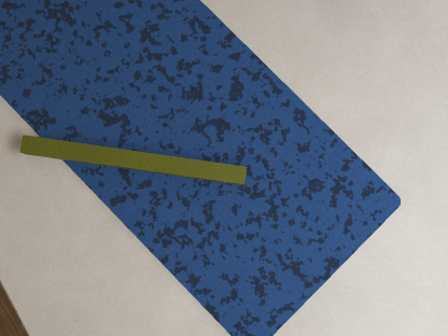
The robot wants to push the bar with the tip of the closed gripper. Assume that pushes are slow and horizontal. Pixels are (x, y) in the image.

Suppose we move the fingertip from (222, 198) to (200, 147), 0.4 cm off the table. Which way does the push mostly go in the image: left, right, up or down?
up

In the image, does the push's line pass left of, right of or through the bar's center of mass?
Right of it

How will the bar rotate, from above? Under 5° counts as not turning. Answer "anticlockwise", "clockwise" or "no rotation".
anticlockwise
